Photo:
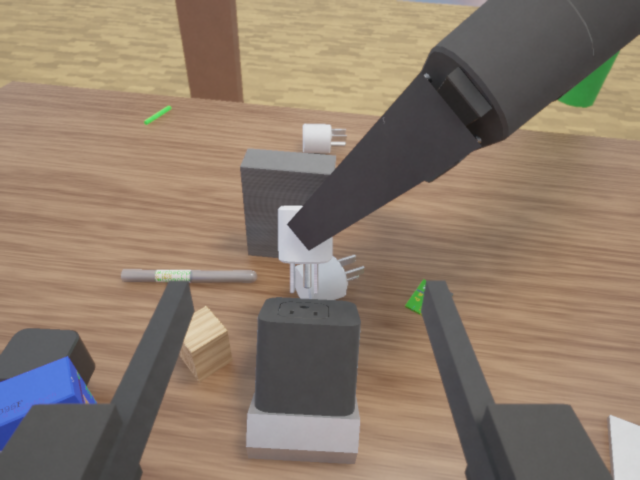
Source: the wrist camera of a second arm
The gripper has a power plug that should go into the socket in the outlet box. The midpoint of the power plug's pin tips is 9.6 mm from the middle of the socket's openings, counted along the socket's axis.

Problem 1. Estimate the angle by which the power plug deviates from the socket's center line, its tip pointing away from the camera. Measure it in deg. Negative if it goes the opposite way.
0

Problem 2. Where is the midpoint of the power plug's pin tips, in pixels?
(305, 290)

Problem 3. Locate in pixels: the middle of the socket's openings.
(303, 309)

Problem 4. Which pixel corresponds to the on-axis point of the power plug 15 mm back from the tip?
(305, 263)

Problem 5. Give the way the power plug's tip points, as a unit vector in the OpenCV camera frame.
[0.00, 0.99, 0.11]

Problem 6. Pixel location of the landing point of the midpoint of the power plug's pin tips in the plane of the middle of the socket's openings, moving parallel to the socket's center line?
(304, 306)

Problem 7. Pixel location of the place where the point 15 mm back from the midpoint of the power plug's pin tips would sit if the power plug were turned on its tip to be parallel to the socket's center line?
(307, 263)

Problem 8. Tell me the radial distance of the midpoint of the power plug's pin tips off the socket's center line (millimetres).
5.6 mm
